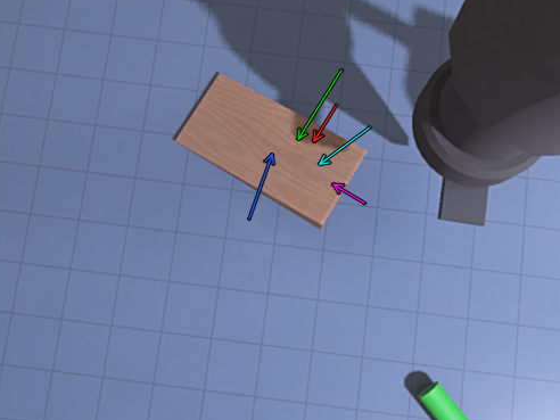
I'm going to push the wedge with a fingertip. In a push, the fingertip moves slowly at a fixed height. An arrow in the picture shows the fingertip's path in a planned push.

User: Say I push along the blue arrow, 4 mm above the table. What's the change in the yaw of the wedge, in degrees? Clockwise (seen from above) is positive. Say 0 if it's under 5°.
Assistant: 18
